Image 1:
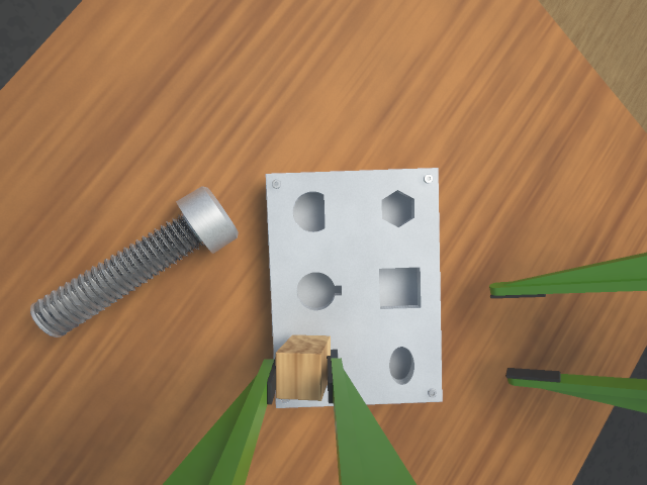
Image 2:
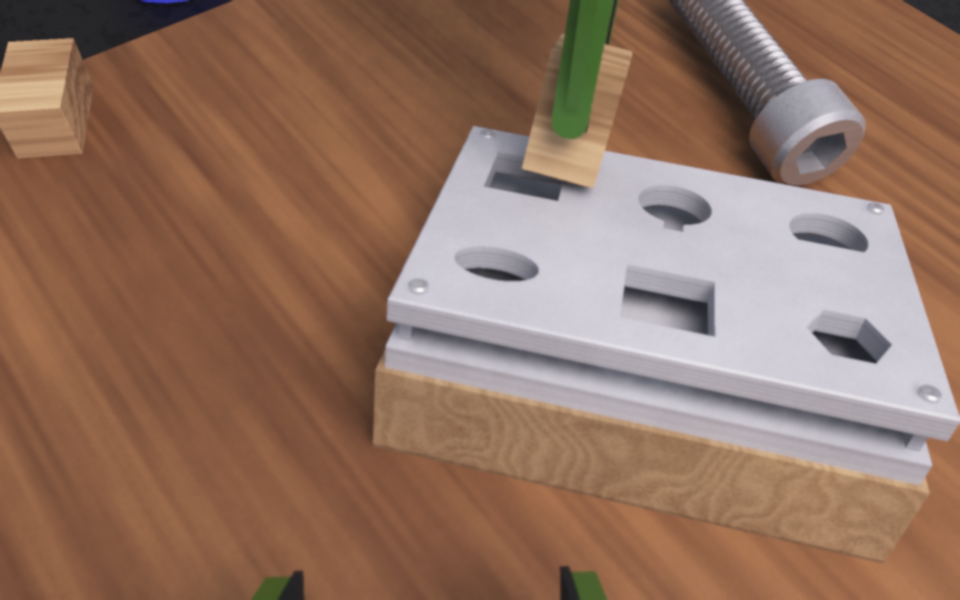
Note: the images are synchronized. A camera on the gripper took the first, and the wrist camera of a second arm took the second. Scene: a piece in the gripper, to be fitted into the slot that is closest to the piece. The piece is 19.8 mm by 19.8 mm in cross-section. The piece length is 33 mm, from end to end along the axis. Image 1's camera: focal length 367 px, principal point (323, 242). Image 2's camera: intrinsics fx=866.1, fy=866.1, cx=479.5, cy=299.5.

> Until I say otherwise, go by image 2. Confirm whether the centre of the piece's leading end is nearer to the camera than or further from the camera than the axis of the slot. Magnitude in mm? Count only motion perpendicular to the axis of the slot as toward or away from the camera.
further, 3 mm

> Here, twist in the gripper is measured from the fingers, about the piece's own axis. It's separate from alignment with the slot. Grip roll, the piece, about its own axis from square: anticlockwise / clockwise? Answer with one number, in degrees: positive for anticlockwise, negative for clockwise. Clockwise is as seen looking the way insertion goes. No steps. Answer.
0

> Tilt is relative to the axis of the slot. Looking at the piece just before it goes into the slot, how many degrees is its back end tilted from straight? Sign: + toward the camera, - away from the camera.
-8°

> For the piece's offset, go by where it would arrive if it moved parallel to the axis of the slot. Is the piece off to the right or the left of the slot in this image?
The right

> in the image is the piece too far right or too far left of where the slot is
too far right

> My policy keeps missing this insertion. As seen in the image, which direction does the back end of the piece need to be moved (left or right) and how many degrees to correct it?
Left, 5 degrees

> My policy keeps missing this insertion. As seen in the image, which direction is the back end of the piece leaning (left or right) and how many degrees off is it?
Right, 5 degrees

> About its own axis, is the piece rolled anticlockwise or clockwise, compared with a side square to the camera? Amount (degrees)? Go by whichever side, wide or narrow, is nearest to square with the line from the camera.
clockwise, 2 deg

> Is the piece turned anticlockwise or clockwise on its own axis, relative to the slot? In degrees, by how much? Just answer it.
clockwise, 1 deg

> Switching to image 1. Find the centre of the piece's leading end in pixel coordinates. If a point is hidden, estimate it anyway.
(311, 354)

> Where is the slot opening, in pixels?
(318, 369)

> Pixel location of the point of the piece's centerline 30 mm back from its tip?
(299, 374)

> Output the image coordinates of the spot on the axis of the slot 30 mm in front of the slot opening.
(318, 396)

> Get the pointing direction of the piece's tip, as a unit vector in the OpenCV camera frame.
[0.14, 0.01, 0.99]

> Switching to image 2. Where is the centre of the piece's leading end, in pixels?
(562, 167)

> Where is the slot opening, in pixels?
(526, 175)

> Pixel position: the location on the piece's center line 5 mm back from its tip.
(566, 150)

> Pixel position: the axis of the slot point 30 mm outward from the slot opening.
(542, 73)

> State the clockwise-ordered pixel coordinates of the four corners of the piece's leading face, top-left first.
(534, 147), (598, 164), (592, 188), (523, 169)

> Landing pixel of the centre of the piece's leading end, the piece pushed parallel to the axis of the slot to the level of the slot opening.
(560, 175)

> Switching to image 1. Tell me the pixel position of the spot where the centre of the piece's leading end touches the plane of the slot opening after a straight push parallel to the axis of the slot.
(311, 352)

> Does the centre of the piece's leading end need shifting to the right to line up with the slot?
yes

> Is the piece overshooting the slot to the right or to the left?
left
